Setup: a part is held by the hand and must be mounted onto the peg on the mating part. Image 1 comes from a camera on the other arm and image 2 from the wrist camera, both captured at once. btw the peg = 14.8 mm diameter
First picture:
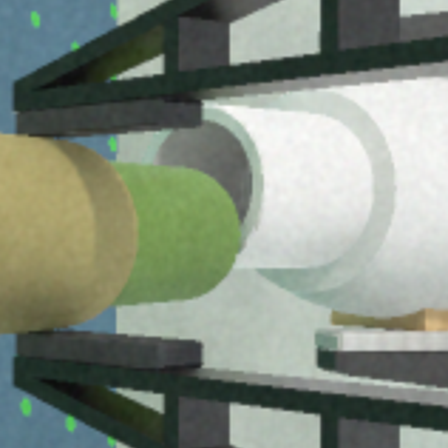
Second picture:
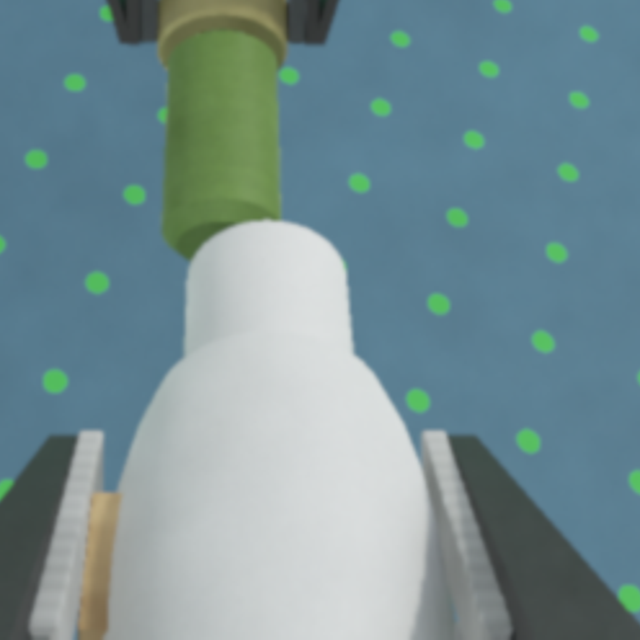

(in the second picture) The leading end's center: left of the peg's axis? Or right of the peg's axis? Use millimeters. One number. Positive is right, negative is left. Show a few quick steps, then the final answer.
Leading end at [266, 280], peg at [221, 245]
Gap along the axis ≈ 4.5 mm
Pushed straight on, it lands at [265, 247]
Its miss has a component of 44.6 px right
Scale that way ≈ 8.18 px/mm
Offset = 44.6 / 8.18 = 5.5 mm
=> +5.5
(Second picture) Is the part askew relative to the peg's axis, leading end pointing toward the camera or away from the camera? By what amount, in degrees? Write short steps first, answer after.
If it were straight, the part would be seen about 60° from end-on
It's seen about 44° from end-on
Its tail end leans 60 - 44 = 16° toward the camera, so its leading end points away from the camera
=> away, 16°
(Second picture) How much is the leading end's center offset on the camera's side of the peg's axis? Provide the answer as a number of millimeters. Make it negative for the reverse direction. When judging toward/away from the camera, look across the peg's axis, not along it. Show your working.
The second picture: leading end at [266, 280], peg at [221, 245]
The first picture: leading end at [198, 186], peg at [184, 233]
Let g be the gap along the axis, d the offset away from the second picture's camera, and s the offset to the right in the second picture
s ≈ 5.5 mm
In the second picture it looks 4.0 mm out along the axis: 0.86 g + 0.52 d - 0.01 s = 4.0
In the first picture it looks 1.6 mm out along the axis: 0.41 g - 0.91 d + 0.02 s = 1.6
Solving: g = 4.5 mm, d = 0.4 mm
=> -0.4
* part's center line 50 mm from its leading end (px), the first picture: [439, 196]
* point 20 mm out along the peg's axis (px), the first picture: [252, 233]
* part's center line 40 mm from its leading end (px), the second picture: [273, 582]
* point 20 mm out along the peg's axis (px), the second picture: [220, 404]
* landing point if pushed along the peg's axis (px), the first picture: [182, 185]
